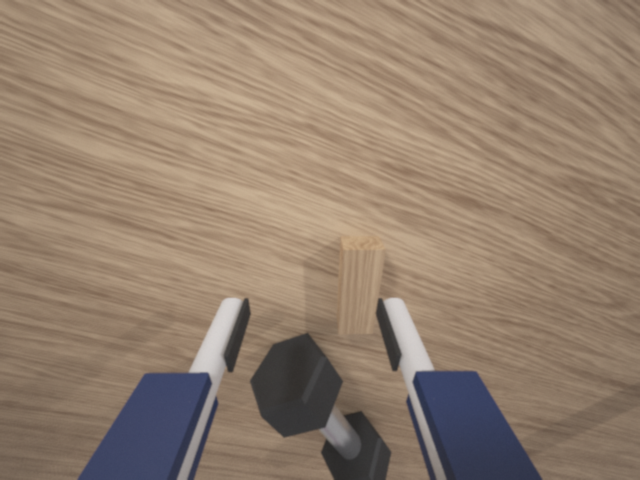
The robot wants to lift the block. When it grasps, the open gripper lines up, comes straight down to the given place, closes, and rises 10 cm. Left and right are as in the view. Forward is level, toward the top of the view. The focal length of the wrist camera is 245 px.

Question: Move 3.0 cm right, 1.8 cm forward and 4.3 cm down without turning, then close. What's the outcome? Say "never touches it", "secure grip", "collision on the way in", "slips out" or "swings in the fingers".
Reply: secure grip

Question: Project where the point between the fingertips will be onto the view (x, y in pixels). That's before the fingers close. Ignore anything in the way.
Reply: [358, 239]

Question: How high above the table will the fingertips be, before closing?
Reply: 0.8 cm

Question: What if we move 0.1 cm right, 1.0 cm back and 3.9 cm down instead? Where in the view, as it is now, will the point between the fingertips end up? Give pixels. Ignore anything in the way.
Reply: [314, 277]
